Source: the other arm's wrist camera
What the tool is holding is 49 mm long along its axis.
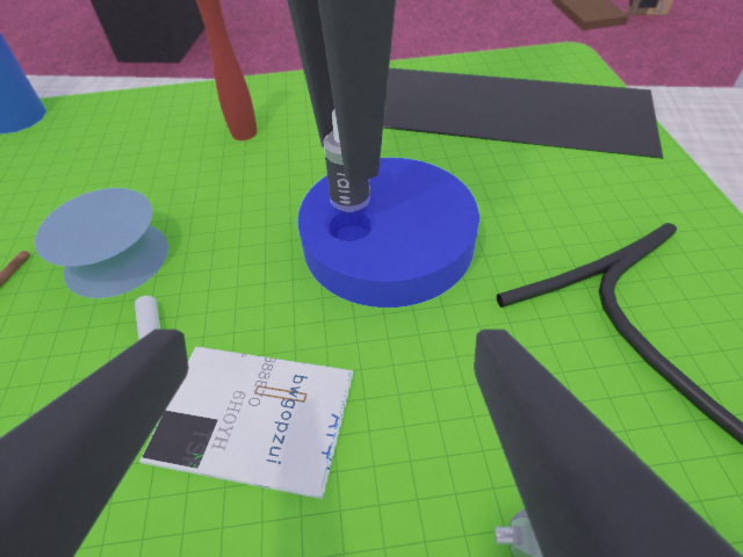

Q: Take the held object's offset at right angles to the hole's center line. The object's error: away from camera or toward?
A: Away from the camera.

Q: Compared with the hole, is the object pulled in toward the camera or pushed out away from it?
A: Pushed out

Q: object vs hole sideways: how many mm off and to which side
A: 1 mm, right

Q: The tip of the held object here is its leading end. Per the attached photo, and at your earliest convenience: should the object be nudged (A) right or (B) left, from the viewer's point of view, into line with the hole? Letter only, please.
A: B

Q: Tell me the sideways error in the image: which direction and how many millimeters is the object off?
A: Right, 1 mm
